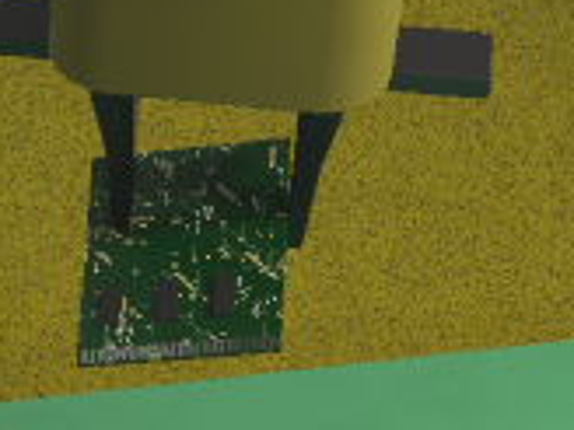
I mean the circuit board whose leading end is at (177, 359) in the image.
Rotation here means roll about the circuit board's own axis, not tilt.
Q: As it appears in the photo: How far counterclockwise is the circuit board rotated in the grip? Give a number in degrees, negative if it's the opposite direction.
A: 15
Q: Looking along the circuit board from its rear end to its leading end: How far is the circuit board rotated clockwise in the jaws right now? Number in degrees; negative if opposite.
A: 15
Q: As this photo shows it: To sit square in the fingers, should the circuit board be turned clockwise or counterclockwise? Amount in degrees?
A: 15° clockwise
